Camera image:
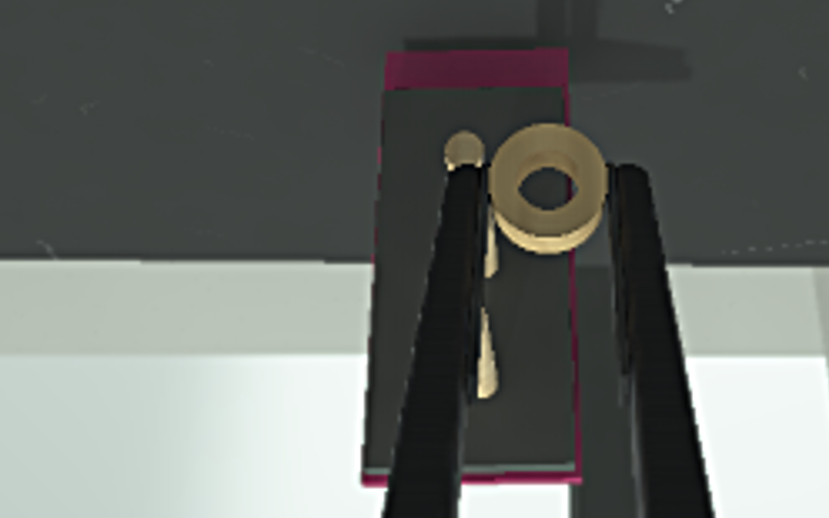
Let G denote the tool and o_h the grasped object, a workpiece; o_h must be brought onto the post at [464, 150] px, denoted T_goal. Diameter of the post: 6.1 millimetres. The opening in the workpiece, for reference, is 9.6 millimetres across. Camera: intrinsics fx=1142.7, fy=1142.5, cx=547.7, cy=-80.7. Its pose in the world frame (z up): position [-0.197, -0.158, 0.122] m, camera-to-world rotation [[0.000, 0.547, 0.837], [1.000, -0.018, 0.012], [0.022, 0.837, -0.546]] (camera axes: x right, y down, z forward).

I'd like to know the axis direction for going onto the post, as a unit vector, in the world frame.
[1.00, 0.00, 0.00]

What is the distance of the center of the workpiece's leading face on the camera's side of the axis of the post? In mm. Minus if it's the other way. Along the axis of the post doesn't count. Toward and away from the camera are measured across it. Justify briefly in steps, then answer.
Leading end at [548, 196], post at [464, 150]
Gap along the axis ≈ 0.2 mm
Pushed straight on, it lands at [548, 196]
Its miss has a component of 54.5 px closer to the camera
Scale that way ≈ 6.06 px/mm
Offset = 54.5 / 6.06 = 9.0 mm
Answer: 9.0

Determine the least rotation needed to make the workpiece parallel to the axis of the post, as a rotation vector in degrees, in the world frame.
[0, 0, 0]

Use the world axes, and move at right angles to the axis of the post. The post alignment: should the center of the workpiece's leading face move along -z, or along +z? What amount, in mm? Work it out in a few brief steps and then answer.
Move right ≈ -12.6 mm, along [0.00, 1.00, -0.08]
Move farther from the camera ≈ 9.0 mm, along [0.00, -0.08, -1.00]
z: -12.6 × -0.08 + 9.0 × -1.0 = -8.0 mm
Answer: -z, 8.0 mm

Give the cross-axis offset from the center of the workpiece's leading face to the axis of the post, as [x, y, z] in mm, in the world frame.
[0.0, -13.2, -8.0]
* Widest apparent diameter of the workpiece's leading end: 114 px
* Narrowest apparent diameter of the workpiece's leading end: 110 px
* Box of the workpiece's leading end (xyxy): [491, 142, 605, 252]
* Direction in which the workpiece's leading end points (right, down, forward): [0.00, 0.55, 0.84]
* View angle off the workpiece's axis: 20 degrees
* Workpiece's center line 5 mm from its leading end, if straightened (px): [548, 185]
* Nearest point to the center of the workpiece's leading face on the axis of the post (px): [464, 149]
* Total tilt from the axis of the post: 0 degrees
